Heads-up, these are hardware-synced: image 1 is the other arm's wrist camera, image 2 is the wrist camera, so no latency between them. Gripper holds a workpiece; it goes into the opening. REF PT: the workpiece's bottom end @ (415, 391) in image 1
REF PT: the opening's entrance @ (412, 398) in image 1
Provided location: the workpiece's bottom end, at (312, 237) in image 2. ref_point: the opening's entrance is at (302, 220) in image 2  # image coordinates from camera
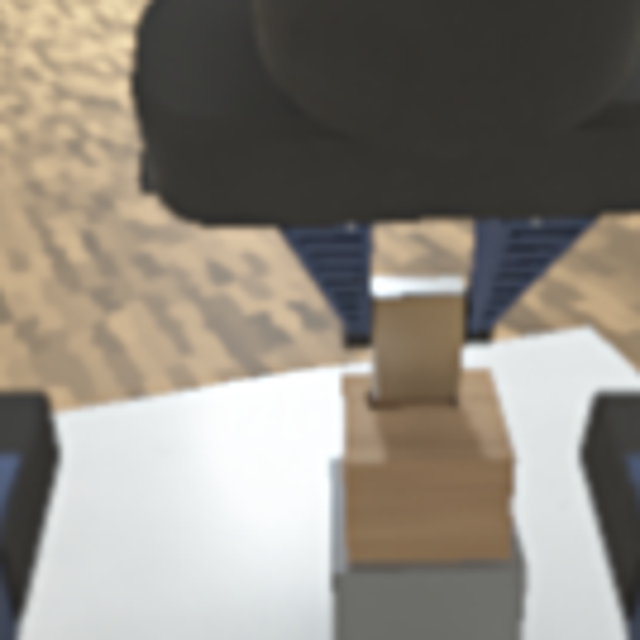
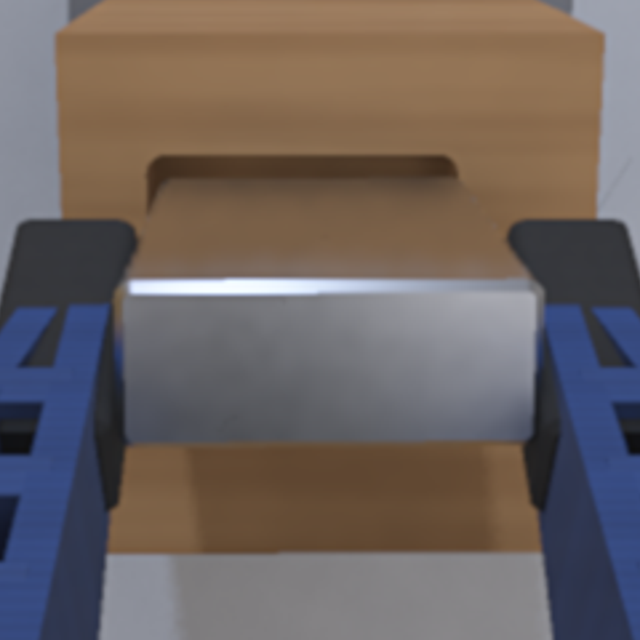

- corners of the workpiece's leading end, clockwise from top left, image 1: (372, 383), (455, 382), (459, 398), (374, 399)
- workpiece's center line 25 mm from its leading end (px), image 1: (417, 298)
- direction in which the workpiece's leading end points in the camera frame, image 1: [0.03, 0.89, 0.46]
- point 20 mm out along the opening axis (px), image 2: (305, 306)
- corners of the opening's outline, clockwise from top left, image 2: (145, 154), (458, 154), (455, 284), (148, 285)
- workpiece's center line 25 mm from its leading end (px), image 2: (327, 346)
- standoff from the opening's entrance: 3 mm
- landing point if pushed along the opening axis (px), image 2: (311, 228)
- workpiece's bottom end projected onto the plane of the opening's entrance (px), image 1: (415, 399)
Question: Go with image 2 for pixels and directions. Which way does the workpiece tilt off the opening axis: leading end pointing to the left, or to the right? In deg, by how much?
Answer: left, 1 degree
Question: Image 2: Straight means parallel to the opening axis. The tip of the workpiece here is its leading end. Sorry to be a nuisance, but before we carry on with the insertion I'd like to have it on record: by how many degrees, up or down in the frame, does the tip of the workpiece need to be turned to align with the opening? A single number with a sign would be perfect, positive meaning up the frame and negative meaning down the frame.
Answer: +2°
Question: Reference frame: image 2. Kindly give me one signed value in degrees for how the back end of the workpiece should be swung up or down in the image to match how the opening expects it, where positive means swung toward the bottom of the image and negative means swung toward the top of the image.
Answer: +2°
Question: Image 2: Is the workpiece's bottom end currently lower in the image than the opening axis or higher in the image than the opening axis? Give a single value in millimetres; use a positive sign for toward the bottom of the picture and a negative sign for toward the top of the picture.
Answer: 1
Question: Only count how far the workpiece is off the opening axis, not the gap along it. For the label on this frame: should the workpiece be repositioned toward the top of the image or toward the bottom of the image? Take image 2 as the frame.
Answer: Top
